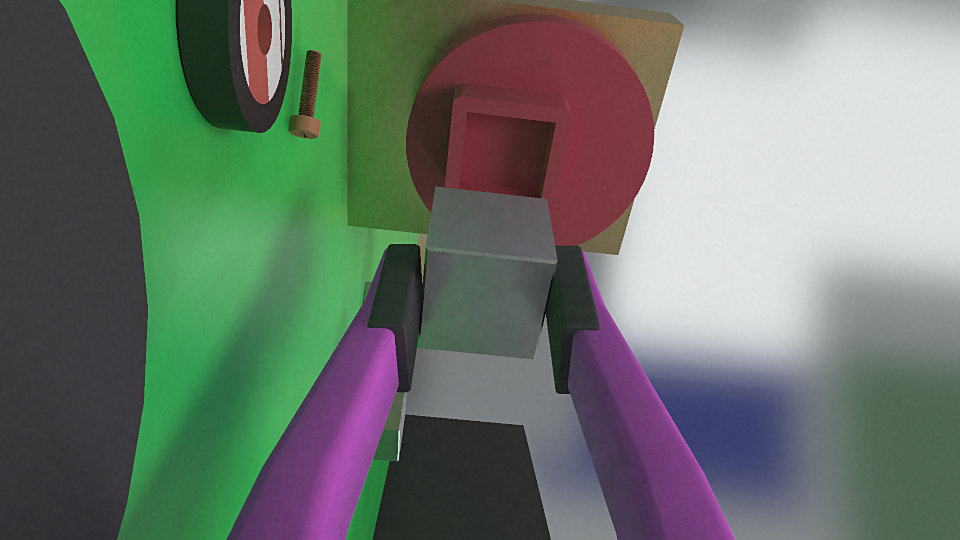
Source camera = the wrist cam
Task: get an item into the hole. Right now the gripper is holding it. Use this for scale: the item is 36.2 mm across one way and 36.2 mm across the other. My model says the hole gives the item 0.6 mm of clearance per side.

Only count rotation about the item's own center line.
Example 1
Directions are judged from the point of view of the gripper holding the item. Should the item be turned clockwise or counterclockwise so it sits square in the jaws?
counterclockwise

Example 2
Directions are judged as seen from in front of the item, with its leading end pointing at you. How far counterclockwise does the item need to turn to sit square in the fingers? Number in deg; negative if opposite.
-7
